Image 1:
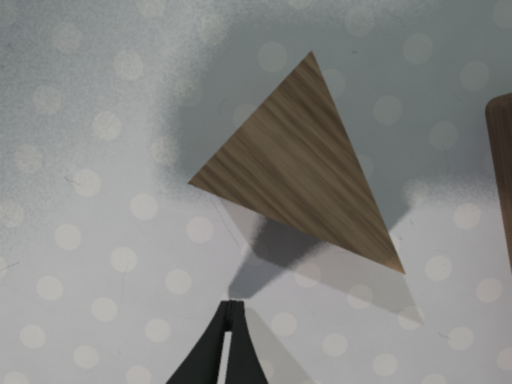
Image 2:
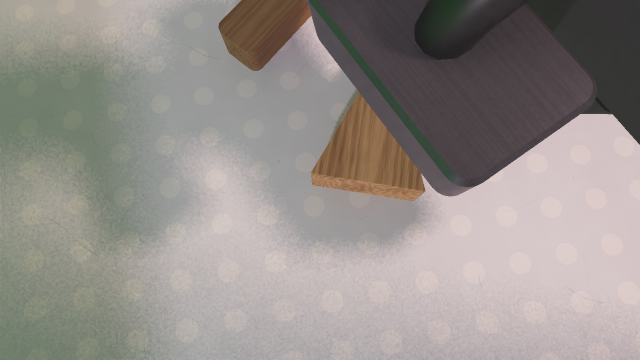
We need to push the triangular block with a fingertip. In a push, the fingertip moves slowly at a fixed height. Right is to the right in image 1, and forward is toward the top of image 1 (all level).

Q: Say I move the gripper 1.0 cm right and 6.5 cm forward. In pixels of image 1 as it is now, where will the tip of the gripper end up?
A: [254, 164]

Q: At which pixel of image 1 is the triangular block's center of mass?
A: [297, 170]

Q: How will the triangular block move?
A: It slides, and turns clockwise by about 25° (seen from above).
